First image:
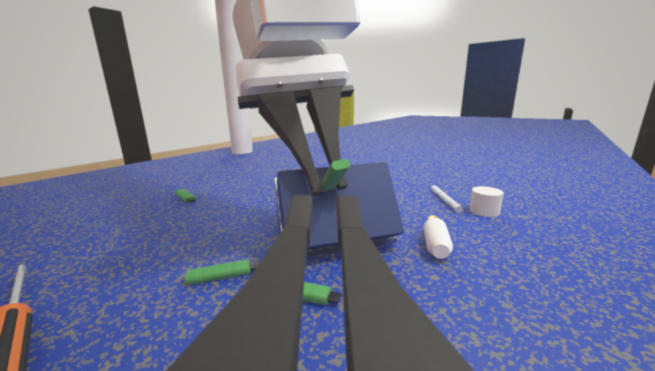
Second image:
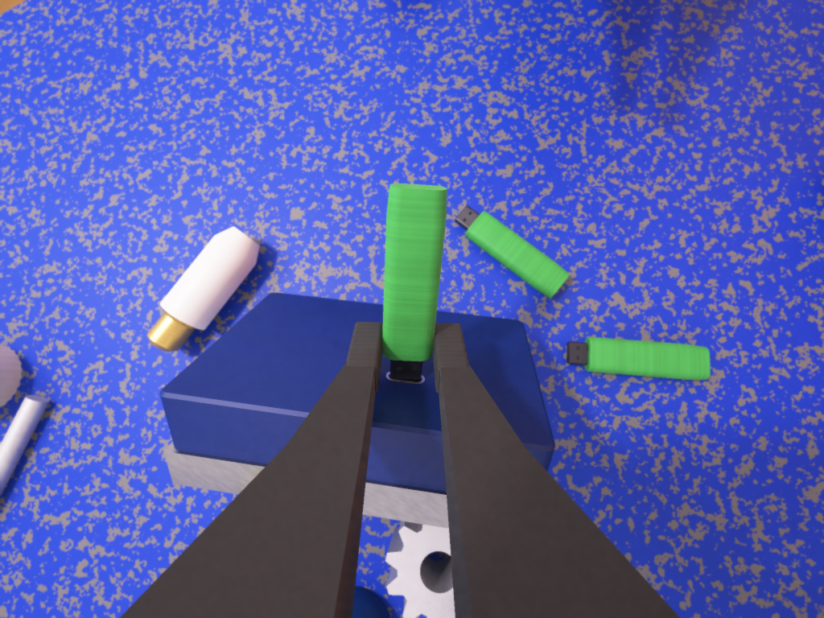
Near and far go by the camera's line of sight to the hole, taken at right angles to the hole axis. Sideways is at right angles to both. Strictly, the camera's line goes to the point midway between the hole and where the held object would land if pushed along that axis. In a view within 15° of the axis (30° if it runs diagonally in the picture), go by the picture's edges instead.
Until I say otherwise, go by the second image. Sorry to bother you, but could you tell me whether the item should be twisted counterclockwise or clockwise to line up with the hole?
Clockwise
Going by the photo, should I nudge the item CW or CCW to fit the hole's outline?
Nudge it 8° CW.
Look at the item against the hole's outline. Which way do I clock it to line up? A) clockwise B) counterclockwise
A
